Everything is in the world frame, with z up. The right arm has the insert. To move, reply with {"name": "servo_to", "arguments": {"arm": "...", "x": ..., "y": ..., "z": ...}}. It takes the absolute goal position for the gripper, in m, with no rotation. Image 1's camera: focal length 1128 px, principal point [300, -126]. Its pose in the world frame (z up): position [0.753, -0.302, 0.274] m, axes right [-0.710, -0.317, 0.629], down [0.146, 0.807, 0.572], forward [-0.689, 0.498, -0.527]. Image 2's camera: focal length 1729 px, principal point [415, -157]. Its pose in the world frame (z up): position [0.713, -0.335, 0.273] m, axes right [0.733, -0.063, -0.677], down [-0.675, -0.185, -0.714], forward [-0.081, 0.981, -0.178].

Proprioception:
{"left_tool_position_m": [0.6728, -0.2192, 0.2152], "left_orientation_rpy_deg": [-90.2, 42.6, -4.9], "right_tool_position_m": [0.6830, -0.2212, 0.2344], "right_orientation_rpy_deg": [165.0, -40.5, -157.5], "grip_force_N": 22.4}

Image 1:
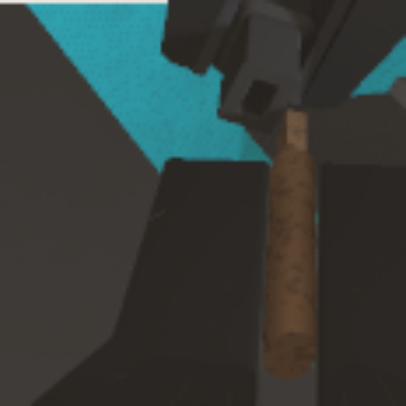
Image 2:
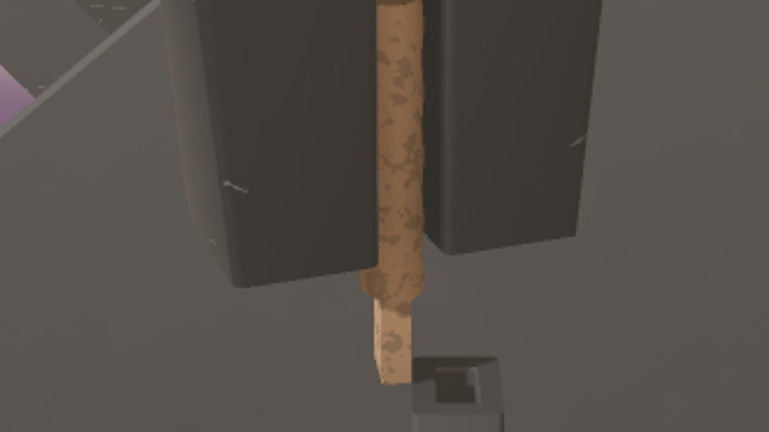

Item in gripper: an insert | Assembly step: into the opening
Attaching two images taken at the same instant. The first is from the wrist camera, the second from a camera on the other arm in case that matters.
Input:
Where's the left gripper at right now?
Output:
[0.6728, -0.2192, 0.2152]
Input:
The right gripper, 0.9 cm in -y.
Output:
{"name": "servo_to", "arguments": {"arm": "right", "x": 0.6830, "y": -0.2302, "z": 0.2344}}
